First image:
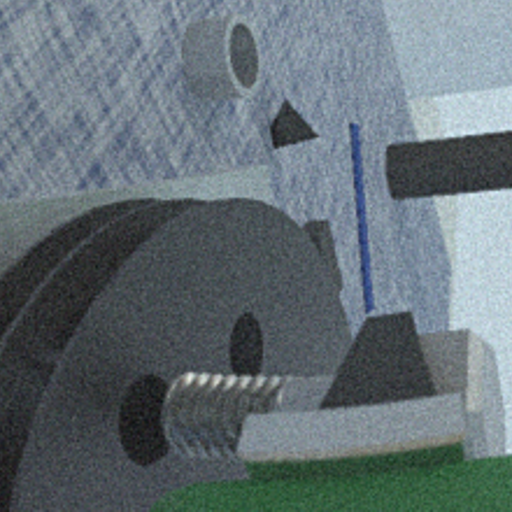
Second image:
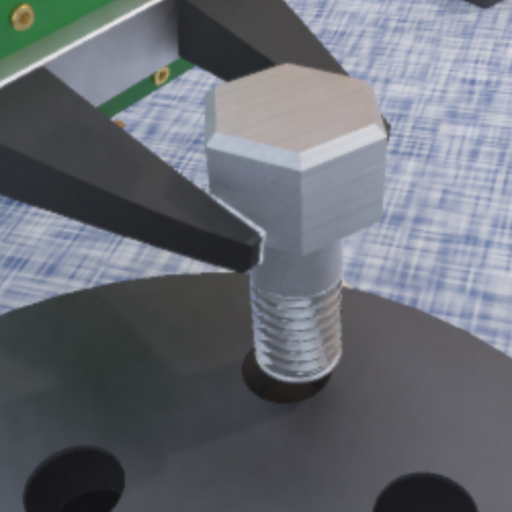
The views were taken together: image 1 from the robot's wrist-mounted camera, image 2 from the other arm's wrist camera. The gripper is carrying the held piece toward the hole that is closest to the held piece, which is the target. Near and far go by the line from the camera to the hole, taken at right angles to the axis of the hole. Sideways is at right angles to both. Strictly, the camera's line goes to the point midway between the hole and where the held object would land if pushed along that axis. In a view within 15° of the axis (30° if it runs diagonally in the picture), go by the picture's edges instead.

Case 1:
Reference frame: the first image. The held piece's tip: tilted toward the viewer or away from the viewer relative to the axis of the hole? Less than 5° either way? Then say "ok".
ok

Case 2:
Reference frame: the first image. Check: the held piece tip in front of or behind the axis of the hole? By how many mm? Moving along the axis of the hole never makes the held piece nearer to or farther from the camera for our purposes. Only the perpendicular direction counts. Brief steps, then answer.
The first image: tip at (186, 415), hole at (149, 420)
The second image: tip at (297, 352), hole at (287, 367)
Let g be the gap along the axis, d the offset away from the first image's camera, and s the offset downward in the first image
s ≈ -2.7 mm
In the first image it looks 7.6 mm out along the axis: 0.83 g + 0.56 d + 0.01 s = 7.6
In the second image it looks 3.0 mm out along the axis: 0.65 g - 0.76 d = 3.0
Solving: g = 7.5 mm, d = 2.5 mm
Answer: Behind, 2.5 mm

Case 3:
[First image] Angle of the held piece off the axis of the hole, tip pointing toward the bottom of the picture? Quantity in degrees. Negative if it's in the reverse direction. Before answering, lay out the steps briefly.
Tip at (186, 415)
50 mm back along its center line: (423, 419)
If it were straight, that would be at (426, 431)
The difference has a component of 11.6 px toward the top of the picture
At about 5.0 px/mm, that's 11.6 / 5.0 = 2.3 mm
Its back end leans asin(2.3 / 50) = 3° that way, so its tip points toward the bottom of the picture
Answer: +3
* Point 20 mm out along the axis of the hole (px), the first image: (233, 434)
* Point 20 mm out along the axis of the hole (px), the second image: (281, 308)
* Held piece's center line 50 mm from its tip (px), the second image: (293, 166)
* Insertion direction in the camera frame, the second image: [0.05, 0.70, 0.72]
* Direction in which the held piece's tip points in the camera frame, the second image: [0.01, 0.73, 0.68]
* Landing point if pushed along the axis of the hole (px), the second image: (299, 374)
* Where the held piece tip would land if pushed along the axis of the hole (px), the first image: (157, 410)

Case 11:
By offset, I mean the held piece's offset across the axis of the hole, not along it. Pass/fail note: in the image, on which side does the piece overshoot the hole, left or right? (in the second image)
Right

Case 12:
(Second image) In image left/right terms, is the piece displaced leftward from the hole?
No

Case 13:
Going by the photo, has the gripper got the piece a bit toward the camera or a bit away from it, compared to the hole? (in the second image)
A bit toward the camera, 2.4 mm.

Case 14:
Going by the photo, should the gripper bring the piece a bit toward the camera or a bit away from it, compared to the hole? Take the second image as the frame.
A bit away from the camera, 2.4 mm.
